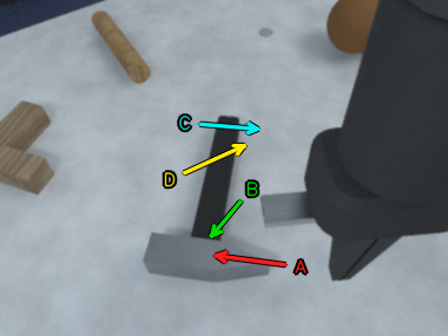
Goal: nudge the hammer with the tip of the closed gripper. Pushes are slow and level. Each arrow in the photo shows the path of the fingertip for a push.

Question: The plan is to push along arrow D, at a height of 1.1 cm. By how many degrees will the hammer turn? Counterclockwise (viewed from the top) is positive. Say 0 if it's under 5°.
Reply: -18
